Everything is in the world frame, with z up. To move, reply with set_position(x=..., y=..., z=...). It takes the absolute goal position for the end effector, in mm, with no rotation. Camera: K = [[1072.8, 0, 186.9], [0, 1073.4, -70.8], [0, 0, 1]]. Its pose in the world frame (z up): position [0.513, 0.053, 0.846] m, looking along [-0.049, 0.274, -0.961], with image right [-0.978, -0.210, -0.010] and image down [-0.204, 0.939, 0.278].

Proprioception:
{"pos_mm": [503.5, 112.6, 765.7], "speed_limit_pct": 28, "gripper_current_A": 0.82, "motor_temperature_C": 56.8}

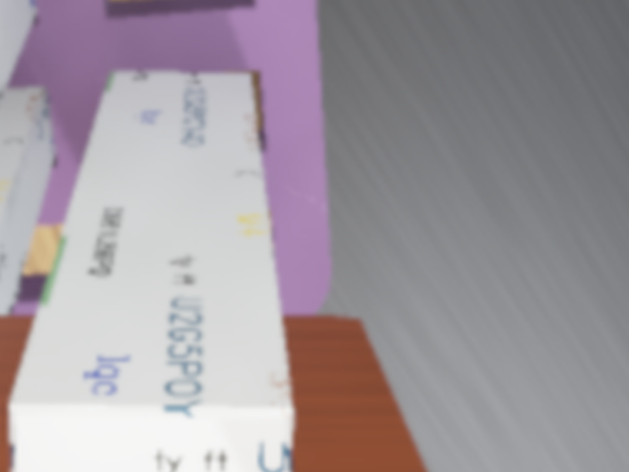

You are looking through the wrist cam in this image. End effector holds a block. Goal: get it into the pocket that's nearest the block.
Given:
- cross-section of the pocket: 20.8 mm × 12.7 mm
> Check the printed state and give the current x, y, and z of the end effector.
[503.5, 112.6, 765.7]
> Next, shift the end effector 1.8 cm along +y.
set_position(x=503.5, y=130.6, z=765.7)
